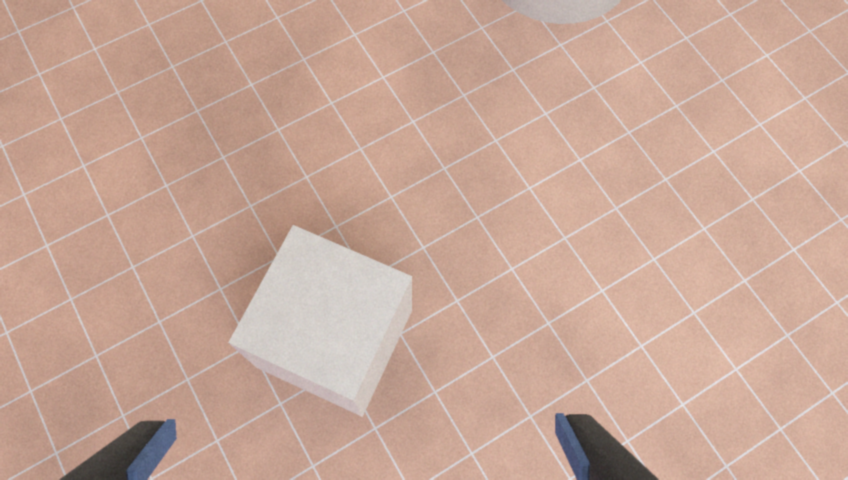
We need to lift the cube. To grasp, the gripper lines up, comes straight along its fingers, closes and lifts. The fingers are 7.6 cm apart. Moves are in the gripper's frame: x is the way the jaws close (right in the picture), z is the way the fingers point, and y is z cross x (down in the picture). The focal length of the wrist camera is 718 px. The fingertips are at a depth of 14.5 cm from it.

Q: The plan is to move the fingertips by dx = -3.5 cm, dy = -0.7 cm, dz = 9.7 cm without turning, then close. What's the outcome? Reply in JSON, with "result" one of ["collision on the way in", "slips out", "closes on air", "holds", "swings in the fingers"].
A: {"result": "collision on the way in"}

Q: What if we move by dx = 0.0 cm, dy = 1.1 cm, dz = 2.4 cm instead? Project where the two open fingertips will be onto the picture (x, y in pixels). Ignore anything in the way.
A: (212, 429) and (532, 424)

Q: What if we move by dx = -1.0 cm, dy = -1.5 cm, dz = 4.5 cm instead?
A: (190, 298) and (483, 294)
